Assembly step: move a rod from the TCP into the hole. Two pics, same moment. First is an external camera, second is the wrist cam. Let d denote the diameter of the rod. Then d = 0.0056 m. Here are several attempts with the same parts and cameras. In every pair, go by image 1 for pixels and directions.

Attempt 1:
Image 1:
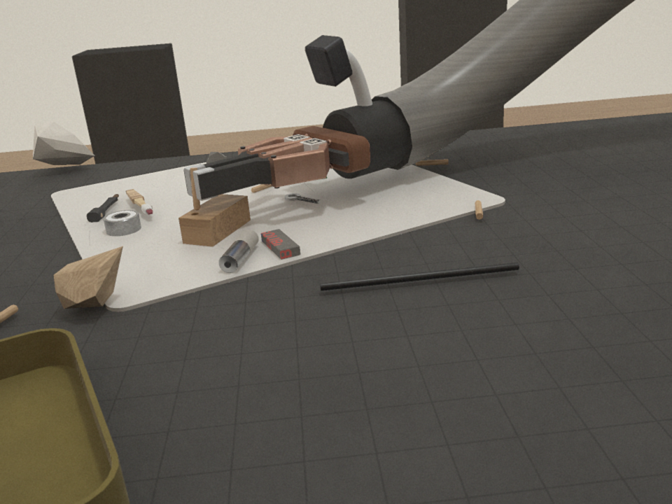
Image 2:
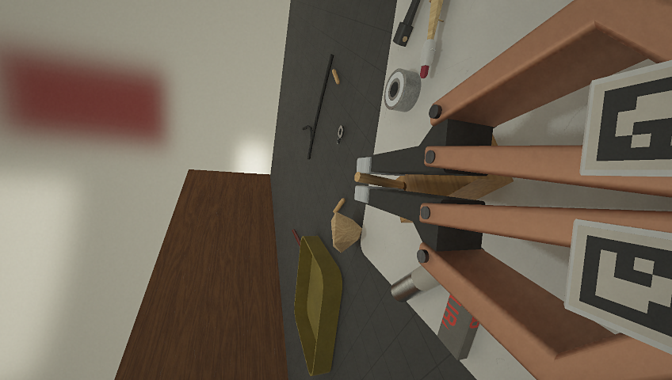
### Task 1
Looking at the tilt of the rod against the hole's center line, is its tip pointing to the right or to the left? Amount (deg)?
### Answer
left, 4°
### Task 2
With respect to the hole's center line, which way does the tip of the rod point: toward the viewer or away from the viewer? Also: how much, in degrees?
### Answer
toward, 9°

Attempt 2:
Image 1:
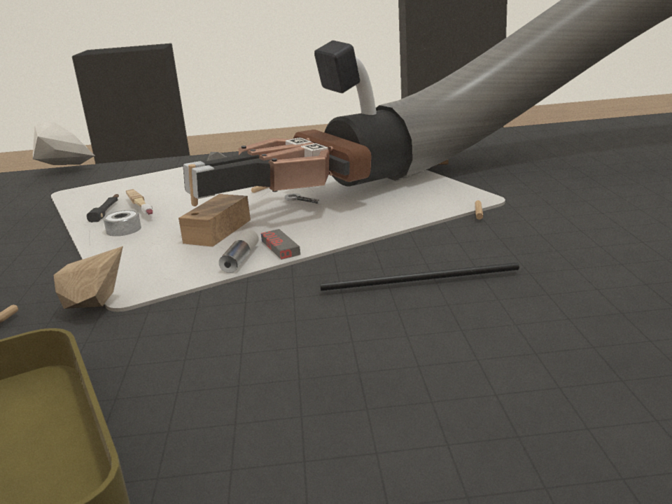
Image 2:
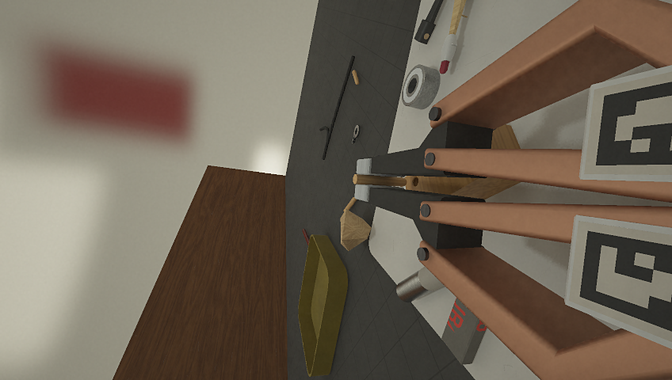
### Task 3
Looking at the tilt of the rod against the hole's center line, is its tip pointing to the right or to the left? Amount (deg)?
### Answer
left, 5°
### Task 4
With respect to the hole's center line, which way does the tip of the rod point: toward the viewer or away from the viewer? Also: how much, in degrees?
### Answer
away, 2°
